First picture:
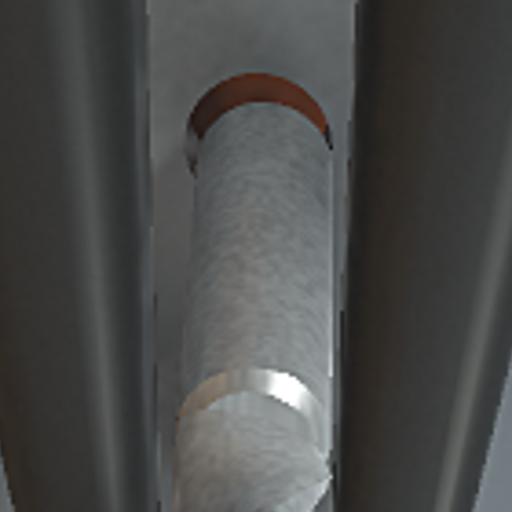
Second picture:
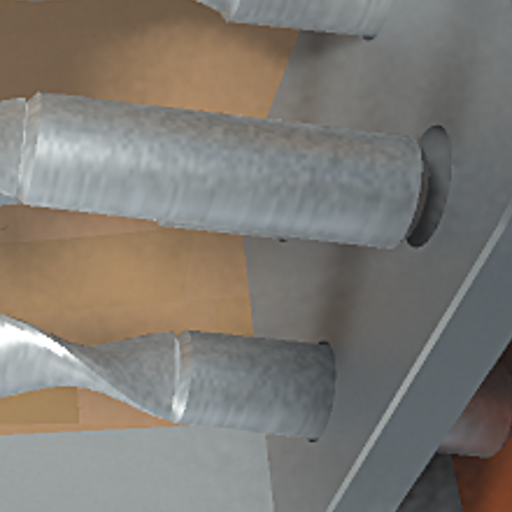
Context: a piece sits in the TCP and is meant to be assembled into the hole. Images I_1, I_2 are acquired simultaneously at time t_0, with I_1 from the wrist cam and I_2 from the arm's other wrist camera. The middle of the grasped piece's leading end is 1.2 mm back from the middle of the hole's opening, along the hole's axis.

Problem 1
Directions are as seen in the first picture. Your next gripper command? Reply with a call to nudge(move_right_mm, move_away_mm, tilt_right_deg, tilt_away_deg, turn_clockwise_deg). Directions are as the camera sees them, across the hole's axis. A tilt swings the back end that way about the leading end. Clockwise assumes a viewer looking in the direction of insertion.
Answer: nudge(-0.5, -0.6, 1, 0, 0)
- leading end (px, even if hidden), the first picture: (265, 162)
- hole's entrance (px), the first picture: (258, 146)
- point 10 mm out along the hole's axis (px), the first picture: (257, 220)
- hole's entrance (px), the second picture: (425, 186)
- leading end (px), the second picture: (410, 194)
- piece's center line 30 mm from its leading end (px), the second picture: (70, 153)
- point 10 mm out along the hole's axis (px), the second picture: (311, 174)
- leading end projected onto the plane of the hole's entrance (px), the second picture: (423, 195)
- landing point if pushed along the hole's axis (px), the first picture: (265, 154)
